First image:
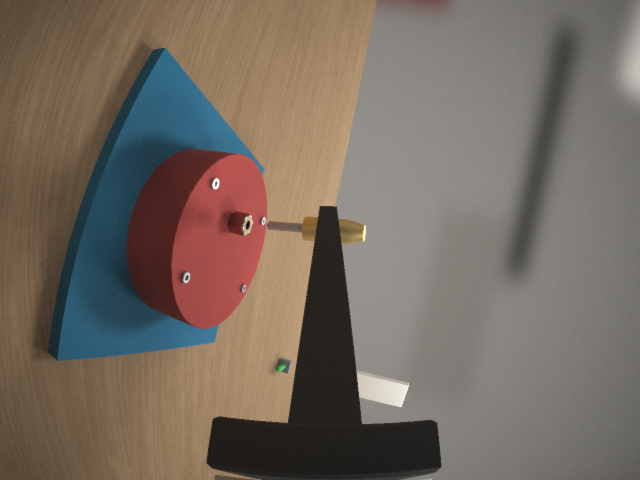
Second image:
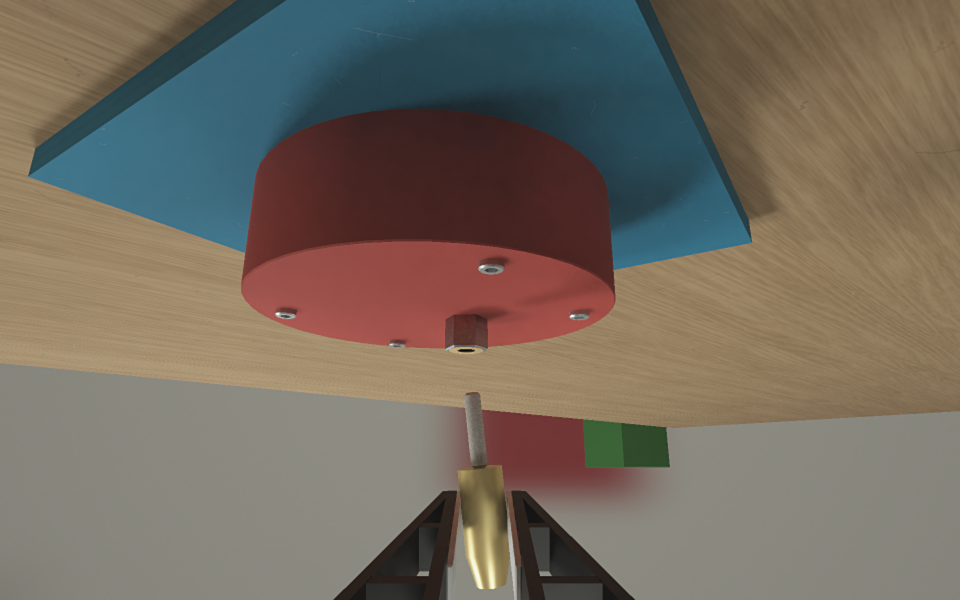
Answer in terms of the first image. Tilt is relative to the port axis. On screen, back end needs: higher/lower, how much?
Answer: Lower, 7°
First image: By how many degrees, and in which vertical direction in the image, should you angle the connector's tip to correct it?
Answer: 7° up
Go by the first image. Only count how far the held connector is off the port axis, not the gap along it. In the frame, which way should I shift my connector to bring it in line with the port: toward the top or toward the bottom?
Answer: bottom
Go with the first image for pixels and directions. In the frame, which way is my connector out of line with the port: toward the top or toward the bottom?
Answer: top
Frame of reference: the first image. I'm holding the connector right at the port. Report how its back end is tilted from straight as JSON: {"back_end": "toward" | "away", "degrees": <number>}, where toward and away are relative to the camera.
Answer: {"back_end": "toward", "degrees": 2}
